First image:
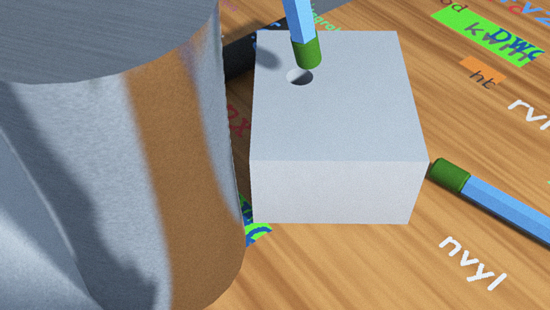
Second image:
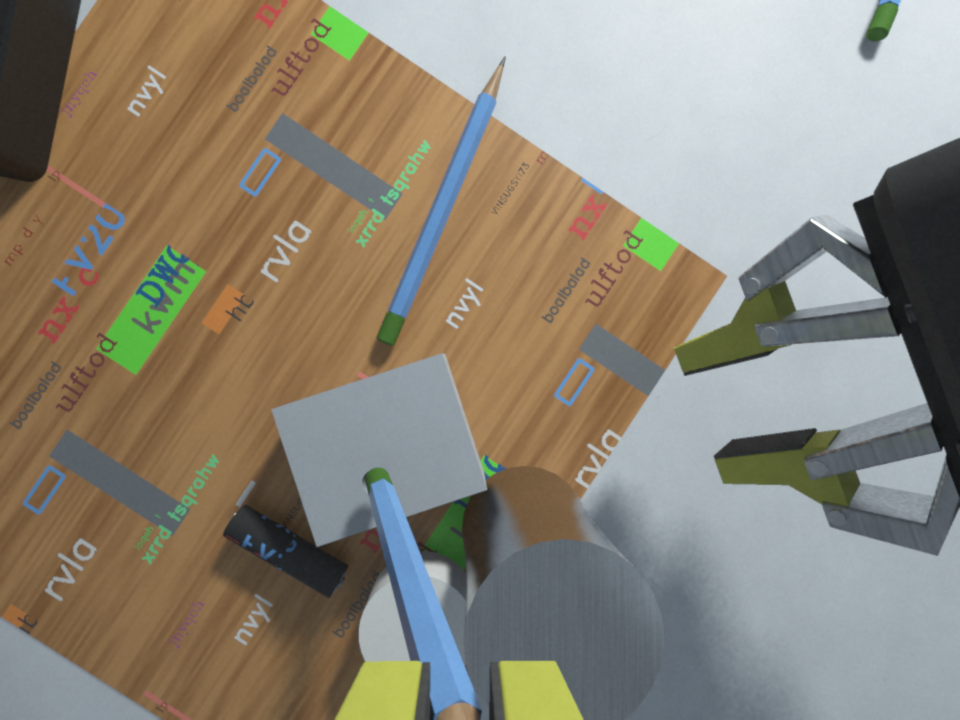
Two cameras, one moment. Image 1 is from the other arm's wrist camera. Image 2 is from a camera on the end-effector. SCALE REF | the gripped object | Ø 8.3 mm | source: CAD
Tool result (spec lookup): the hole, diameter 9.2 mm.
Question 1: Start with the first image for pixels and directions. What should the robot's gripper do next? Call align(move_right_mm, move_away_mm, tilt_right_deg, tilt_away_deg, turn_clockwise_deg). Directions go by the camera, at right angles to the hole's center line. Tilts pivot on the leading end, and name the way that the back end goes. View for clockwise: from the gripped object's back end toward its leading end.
align(-2.9, 3.2, 10, 13, 0)
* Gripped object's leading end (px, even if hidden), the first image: (309, 61)
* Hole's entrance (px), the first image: (299, 76)
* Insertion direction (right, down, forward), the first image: [0.00, 0.66, 0.75]
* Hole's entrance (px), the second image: (374, 482)
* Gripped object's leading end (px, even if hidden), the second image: (377, 478)
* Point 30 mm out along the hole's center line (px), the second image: (358, 504)
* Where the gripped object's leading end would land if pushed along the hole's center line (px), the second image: (381, 472)
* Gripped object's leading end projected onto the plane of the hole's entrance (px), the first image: (307, 83)

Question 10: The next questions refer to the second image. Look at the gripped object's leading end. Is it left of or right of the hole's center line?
Right

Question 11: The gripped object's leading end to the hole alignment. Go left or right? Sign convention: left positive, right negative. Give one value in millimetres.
2.4
